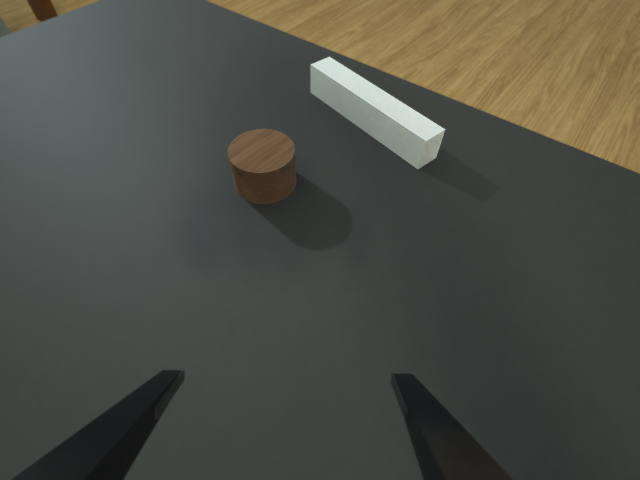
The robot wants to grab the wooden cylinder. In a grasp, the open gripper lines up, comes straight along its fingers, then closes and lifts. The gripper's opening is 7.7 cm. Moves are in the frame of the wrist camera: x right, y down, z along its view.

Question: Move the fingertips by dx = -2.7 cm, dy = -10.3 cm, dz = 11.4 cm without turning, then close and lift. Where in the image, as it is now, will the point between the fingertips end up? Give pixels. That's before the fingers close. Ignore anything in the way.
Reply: (262, 161)

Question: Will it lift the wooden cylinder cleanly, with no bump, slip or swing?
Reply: Yes.
